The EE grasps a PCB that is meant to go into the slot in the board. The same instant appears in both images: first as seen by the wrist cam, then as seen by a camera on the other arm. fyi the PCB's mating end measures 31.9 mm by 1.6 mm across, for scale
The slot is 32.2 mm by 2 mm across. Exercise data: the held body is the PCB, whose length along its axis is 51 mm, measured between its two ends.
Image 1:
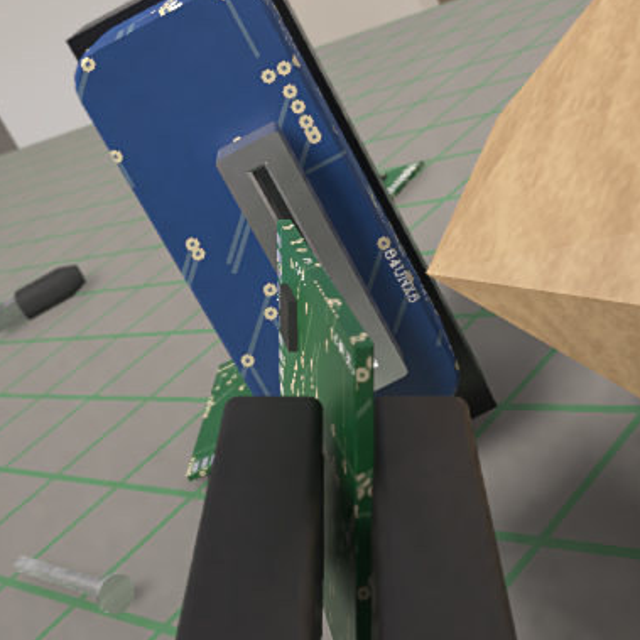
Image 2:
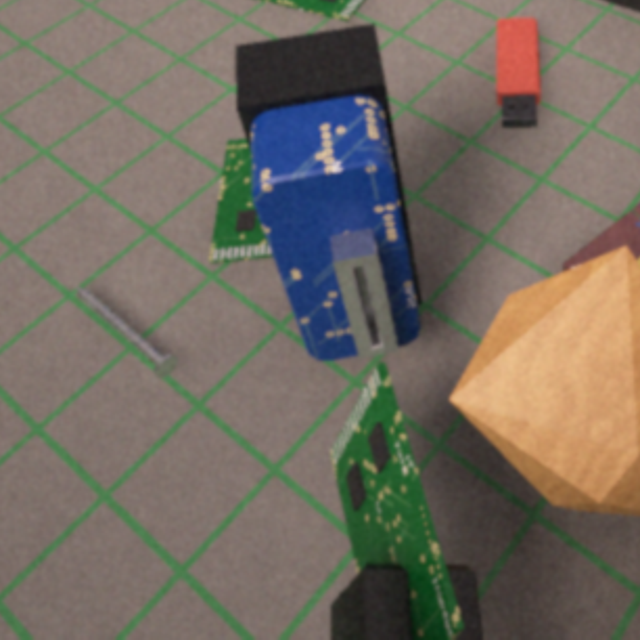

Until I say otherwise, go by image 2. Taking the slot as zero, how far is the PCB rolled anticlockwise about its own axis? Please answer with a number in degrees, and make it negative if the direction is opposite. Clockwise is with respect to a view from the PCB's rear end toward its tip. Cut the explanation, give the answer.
-27

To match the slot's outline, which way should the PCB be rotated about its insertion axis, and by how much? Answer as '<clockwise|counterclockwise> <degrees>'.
counterclockwise 27

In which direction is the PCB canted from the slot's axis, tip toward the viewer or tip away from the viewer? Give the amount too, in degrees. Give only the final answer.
1 degree away

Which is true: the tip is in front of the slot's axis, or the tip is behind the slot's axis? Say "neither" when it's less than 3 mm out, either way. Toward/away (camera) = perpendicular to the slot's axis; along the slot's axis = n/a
neither

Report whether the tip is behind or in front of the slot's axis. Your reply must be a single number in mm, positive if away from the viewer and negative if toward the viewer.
0.6

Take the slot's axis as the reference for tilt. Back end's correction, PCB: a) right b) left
b

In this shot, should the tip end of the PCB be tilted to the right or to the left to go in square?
It should be tilted to the right.
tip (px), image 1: (285, 349)
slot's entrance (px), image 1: (314, 271)
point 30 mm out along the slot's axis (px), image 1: (324, 351)
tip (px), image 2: (356, 408)
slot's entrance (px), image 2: (367, 309)
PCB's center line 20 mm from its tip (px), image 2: (379, 499)
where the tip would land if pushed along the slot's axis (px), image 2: (346, 314)
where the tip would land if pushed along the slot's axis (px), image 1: (282, 288)

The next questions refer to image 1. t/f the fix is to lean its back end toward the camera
false

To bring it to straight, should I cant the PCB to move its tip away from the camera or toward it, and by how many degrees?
Tip toward the camera, 3°
